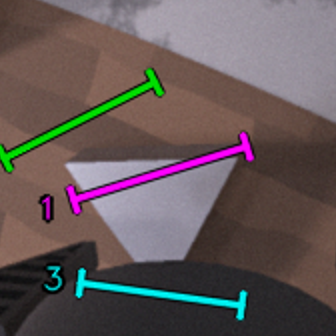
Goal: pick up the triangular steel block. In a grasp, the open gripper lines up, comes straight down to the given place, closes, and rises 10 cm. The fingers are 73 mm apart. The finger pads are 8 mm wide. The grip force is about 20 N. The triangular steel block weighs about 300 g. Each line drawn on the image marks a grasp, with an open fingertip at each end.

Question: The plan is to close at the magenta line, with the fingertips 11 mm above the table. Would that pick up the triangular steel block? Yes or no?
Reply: Yes
